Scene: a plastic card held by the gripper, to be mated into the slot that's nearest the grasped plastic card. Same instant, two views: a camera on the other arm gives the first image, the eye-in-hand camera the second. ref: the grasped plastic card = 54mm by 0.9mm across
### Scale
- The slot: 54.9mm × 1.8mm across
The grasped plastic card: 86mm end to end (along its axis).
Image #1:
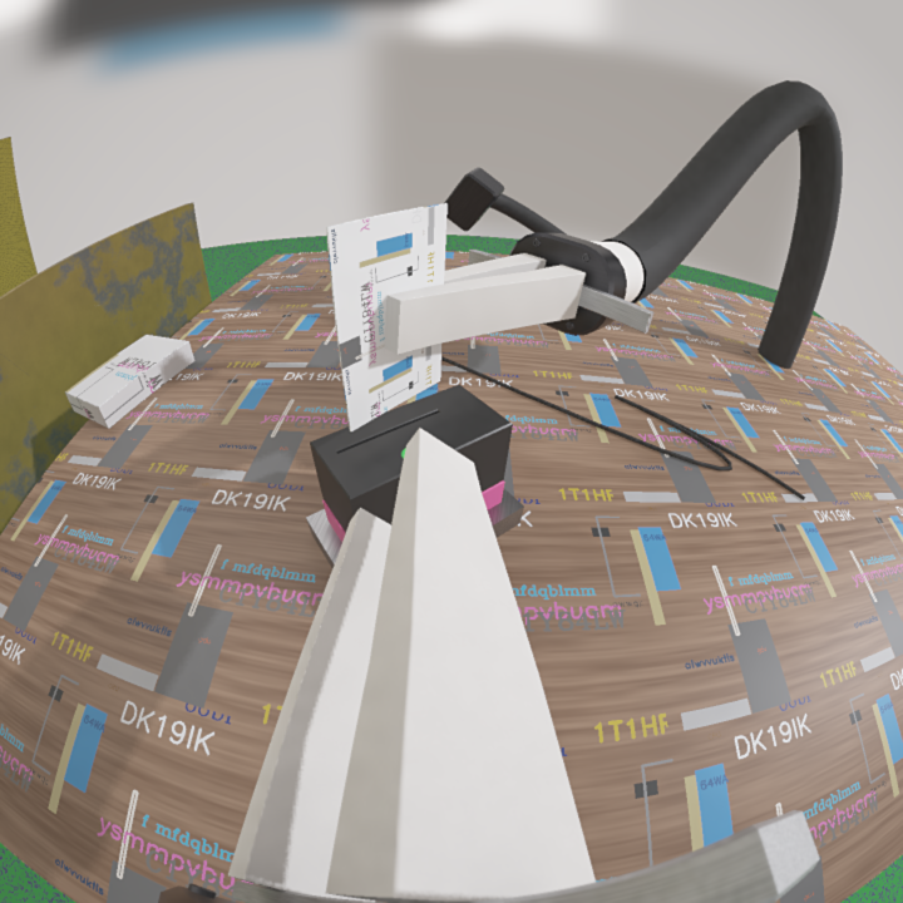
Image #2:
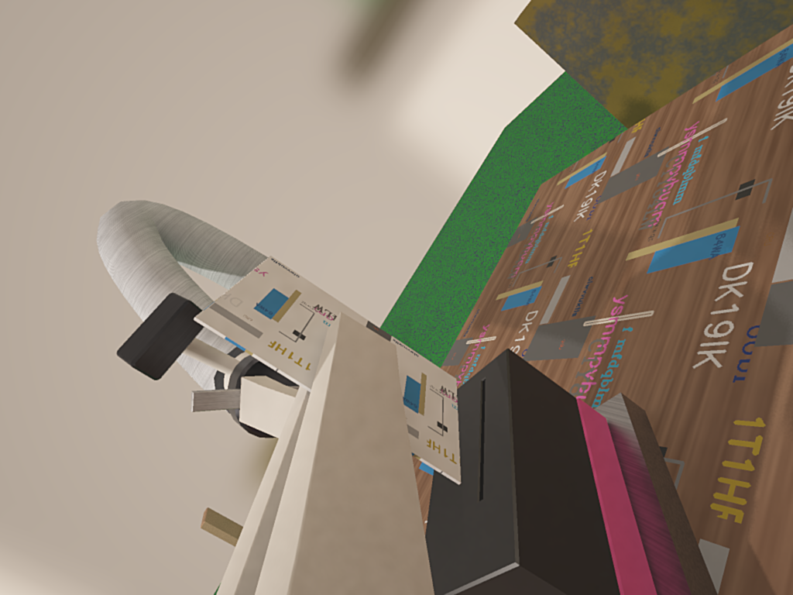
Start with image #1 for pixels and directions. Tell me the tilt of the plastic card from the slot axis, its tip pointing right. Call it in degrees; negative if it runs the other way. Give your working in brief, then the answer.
Tip at (398, 404)
50 mm back along its center line: (394, 302)
If it were straight, that would be at (394, 300)
The difference has a component of 0.1 px right
At about 2.57 px/mm, that's 0.1 / 2.57 = 0.0 mm
Its back end leans asin(0.0 / 50) = 0° that way
Final answer: 0
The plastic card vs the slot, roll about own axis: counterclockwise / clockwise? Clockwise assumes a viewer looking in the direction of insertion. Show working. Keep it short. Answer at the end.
Across its tip, its midline runs from (353, 430) to (437, 381)
Matched to the slot, that would run from (347, 424) to (443, 386)
So it's rolled about 10° counterclockwise
Final answer: Counterclockwise
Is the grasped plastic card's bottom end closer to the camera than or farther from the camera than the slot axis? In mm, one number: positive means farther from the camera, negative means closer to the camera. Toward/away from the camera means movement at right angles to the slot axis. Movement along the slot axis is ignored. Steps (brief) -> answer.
Image #1: tip at (398, 404), slot at (390, 429)
Image #2: tip at (457, 423), slot at (481, 430)
Let g be the gap along the axis, d the offset away from image #1's camera, and s the offset to the right in image #1
s ≈ 4.2 mm
In image #1 it looks 11.4 mm out along the axis: 0.79 g + 0.62 d - 0.01 s = 11.4
In image #2 it looks 7.9 mm out along the axis: 0.88 g - 0.45 d - 0.18 s = 7.9
Solving: g = 11.7 mm, d = 3.6 mm
Final answer: +3.6
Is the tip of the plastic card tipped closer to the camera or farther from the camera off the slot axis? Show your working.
If it were straight, the plastic card would be seen about 55° from end-on
It's seen about 52° from end-on
Its back end leans 55 - 52 = 3° closer to the camera, so its tip points farther from the camera
Final answer: Farther
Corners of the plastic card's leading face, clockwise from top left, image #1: (352, 429), (437, 381), (438, 382), (353, 430)
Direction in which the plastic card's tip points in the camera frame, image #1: [-0.04, 0.72, 0.69]
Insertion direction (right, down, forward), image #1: [-0.03, 0.76, 0.65]
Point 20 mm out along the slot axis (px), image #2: (438, 401)
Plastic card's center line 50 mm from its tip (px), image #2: (335, 344)
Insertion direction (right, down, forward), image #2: [0.80, 0.57, 0.19]
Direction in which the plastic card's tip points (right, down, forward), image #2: [0.82, 0.56, 0.15]
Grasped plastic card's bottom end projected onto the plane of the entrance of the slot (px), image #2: (483, 441)
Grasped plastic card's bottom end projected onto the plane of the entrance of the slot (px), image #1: (399, 424)
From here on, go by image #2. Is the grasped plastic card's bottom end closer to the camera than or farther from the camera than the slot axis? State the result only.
Closer
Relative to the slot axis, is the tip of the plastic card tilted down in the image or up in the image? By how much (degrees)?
Up, 1°
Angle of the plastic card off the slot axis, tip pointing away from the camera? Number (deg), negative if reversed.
-3
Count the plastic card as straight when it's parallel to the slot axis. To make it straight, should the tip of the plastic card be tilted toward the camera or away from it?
The tip should be tilted 3° away from the camera.
